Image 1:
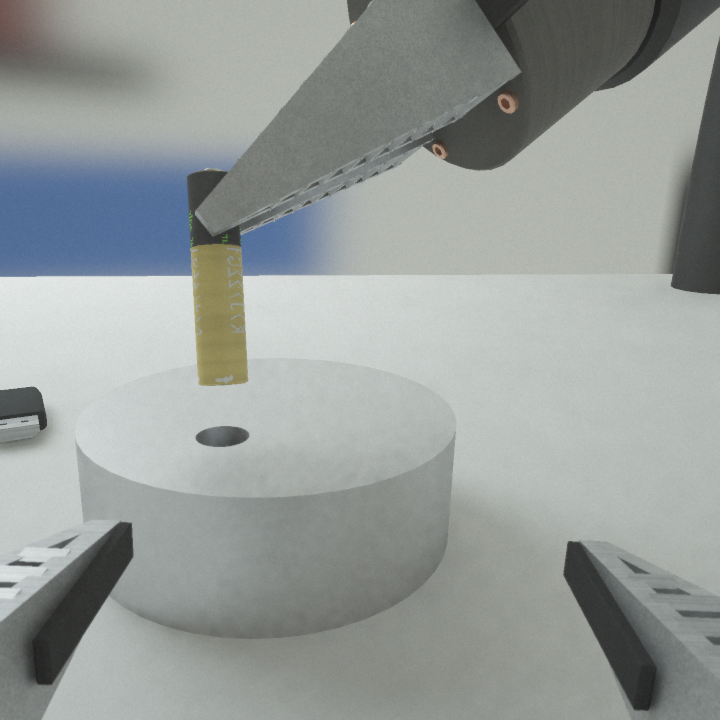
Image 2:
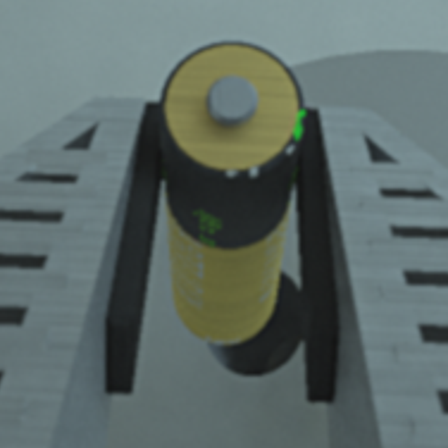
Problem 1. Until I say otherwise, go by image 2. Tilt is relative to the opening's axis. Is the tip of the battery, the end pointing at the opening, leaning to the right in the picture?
No

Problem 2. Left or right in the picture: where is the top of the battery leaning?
Right
